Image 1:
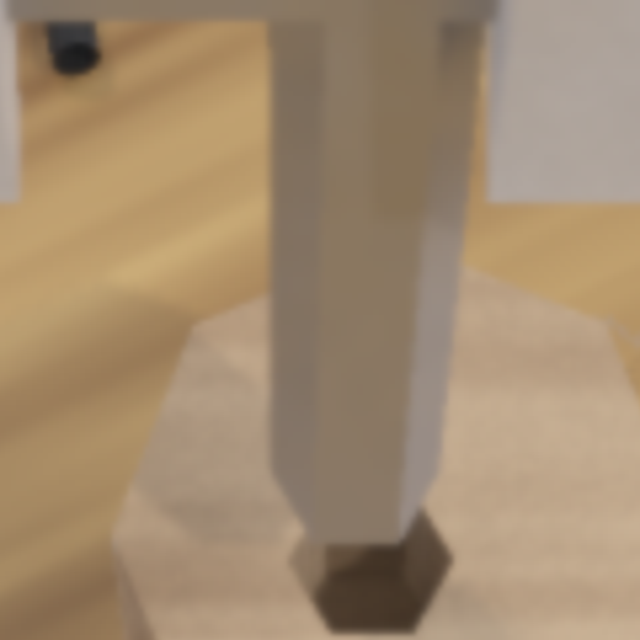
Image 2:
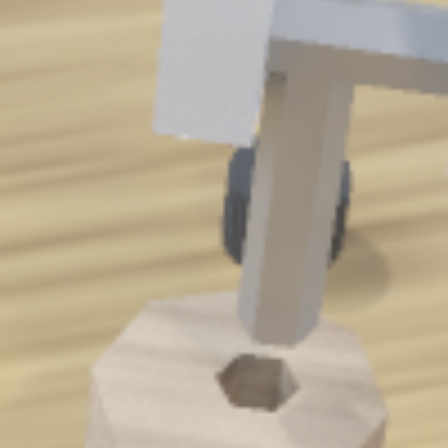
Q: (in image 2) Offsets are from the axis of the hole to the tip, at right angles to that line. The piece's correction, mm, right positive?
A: -1 mm
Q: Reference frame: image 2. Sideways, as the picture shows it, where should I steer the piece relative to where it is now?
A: Further left
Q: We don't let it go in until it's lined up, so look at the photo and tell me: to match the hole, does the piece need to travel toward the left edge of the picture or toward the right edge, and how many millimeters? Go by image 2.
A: Toward the left edge, 1 mm
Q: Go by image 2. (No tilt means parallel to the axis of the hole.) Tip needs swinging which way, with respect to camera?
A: Toward the camera.
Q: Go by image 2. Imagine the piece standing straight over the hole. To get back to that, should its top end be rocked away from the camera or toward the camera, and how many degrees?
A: Away from the camera, 3 degrees.
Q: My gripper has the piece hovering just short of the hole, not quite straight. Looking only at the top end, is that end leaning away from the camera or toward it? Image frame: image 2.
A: Toward the camera.
